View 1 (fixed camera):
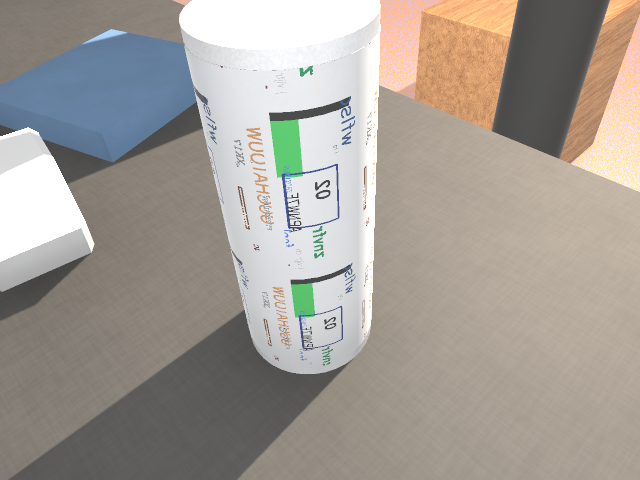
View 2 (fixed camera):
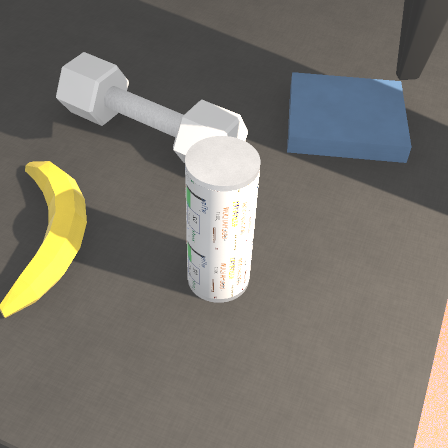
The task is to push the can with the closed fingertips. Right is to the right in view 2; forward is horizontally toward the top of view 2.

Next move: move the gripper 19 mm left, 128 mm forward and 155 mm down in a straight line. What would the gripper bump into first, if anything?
The box
